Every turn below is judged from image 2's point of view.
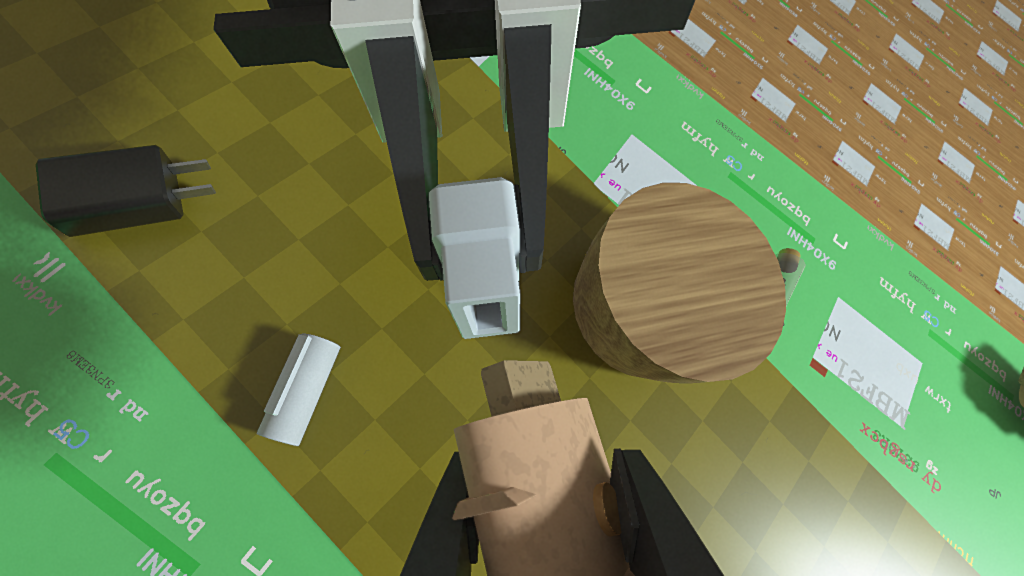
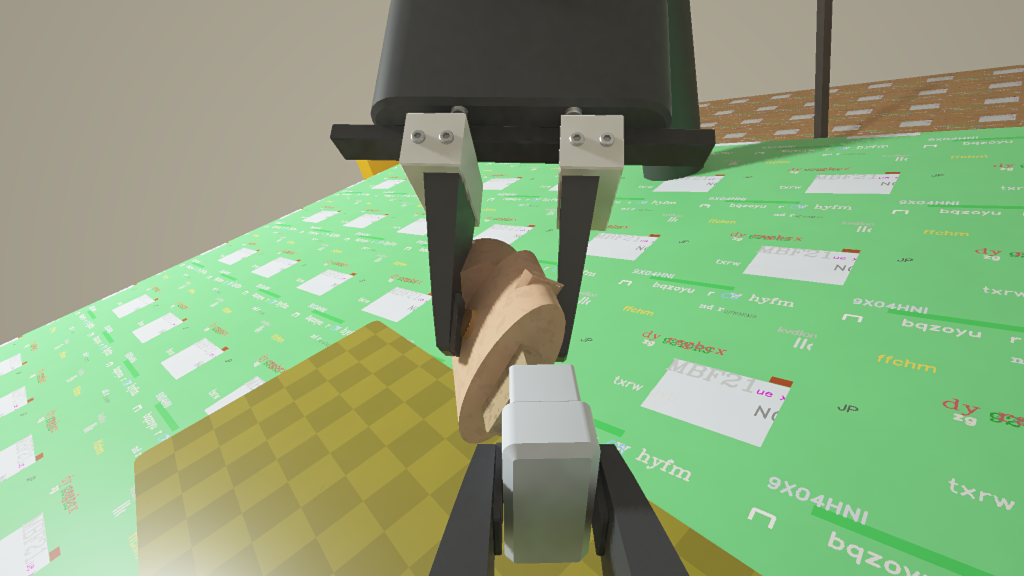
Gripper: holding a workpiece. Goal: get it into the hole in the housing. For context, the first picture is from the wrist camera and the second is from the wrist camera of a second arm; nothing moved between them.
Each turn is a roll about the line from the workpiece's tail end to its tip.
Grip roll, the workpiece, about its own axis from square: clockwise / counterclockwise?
Clockwise
